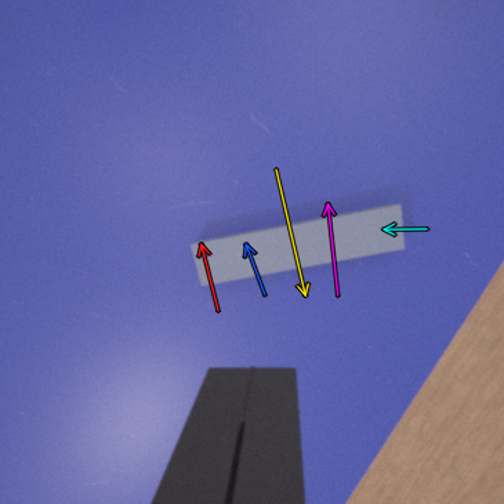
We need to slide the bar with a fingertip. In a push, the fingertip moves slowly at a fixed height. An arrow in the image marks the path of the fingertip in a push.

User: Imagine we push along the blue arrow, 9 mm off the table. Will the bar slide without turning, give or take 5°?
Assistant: No.
